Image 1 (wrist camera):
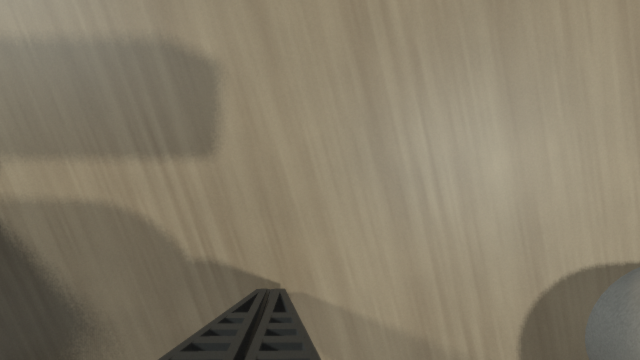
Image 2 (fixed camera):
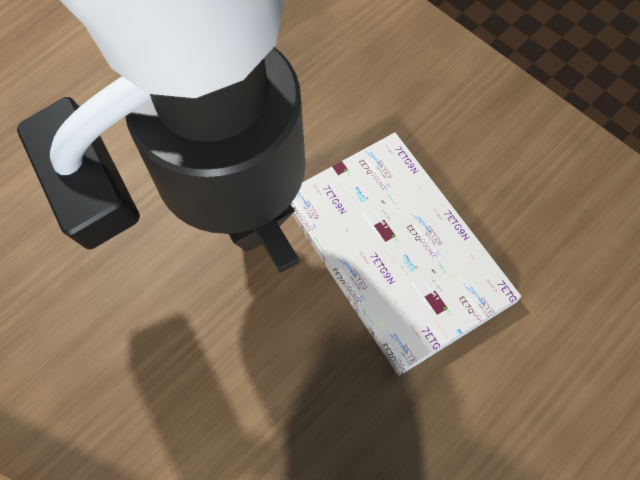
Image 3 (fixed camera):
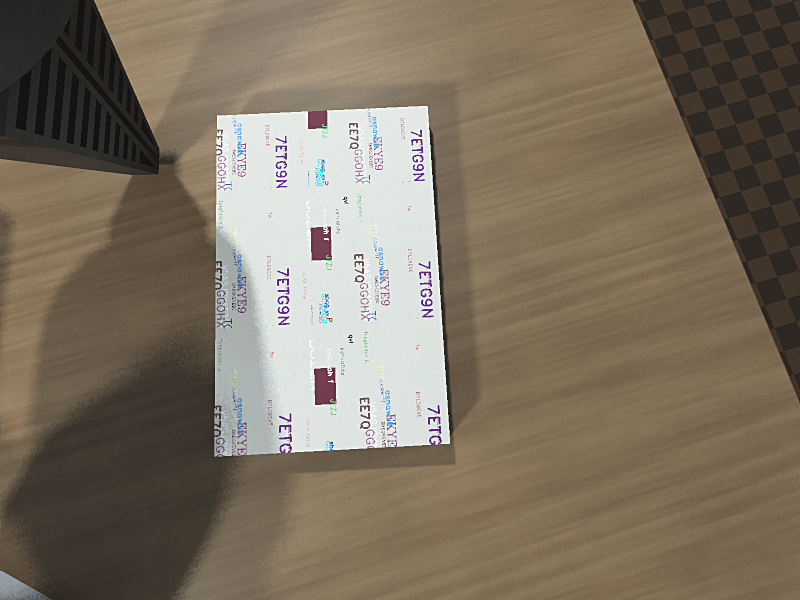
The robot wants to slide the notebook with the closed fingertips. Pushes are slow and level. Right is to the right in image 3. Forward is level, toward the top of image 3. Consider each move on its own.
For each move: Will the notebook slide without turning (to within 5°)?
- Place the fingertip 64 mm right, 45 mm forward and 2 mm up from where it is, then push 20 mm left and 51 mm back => No
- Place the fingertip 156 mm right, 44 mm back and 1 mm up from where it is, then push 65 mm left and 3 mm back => Yes
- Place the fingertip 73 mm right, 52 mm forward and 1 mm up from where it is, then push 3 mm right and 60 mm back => Yes
